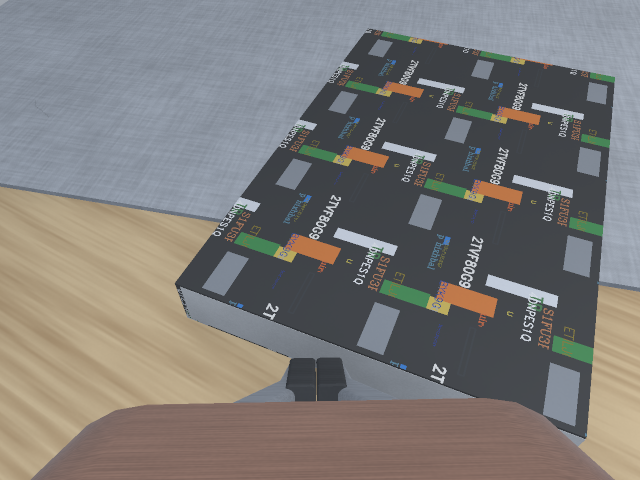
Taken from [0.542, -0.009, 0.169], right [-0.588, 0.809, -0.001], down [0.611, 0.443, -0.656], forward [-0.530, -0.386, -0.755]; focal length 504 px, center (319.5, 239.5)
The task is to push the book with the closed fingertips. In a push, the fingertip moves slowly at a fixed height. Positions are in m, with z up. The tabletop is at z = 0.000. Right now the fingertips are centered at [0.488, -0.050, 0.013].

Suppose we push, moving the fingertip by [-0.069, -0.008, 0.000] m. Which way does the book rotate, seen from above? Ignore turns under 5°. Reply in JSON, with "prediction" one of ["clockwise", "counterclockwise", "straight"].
{"prediction": "straight"}
